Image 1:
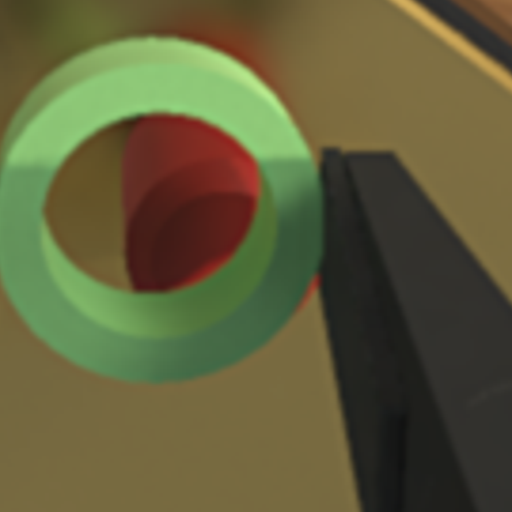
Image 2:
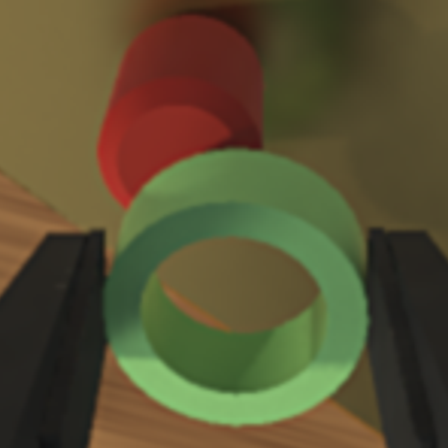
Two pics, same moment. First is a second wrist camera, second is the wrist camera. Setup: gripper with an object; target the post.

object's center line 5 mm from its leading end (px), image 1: x=154, y=208
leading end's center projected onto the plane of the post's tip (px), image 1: x=148, y=169
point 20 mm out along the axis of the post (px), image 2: x=162, y=260
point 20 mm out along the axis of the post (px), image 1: x=245, y=375
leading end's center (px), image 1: x=149, y=189
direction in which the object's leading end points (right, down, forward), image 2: [0.09, -0.46, 0.88]
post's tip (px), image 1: x=225, y=261
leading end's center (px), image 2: x=240, y=259
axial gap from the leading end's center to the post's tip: 4.5 mm
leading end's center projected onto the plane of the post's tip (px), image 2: x=242, y=237
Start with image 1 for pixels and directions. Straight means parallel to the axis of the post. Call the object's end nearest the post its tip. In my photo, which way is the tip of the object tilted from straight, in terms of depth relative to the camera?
Away from the camera
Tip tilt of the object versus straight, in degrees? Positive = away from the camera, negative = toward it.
+5°
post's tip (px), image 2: x=178, y=163
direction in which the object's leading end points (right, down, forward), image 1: [-0.04, -0.19, 0.98]
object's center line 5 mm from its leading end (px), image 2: x=237, y=288
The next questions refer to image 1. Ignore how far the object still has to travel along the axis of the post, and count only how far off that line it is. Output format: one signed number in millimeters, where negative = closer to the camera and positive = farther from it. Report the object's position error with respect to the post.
-8.1
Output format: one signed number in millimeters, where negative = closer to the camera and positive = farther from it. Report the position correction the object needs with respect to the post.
8.1
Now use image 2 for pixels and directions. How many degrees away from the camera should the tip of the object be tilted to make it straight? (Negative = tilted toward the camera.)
5°
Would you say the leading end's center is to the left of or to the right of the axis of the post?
right
